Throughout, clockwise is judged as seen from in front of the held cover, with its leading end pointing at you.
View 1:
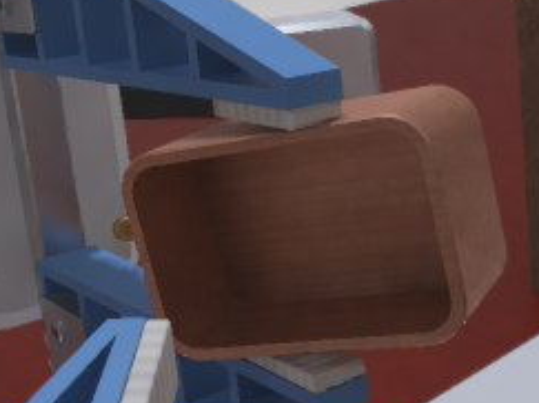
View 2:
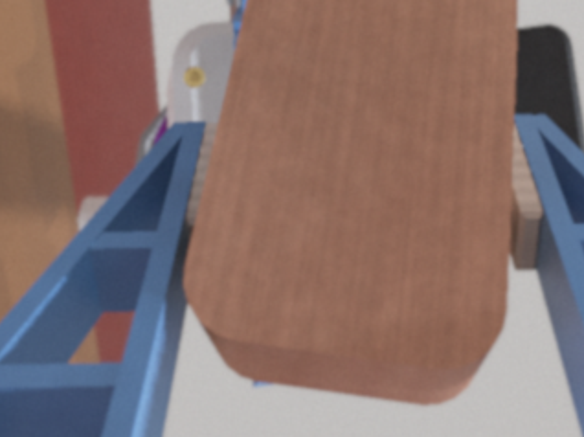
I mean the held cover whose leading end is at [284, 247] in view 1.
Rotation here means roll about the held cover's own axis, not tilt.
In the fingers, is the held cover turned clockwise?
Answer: No
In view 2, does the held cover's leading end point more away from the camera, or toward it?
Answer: Away
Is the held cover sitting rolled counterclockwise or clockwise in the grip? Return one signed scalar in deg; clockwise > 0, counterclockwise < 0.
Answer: -9
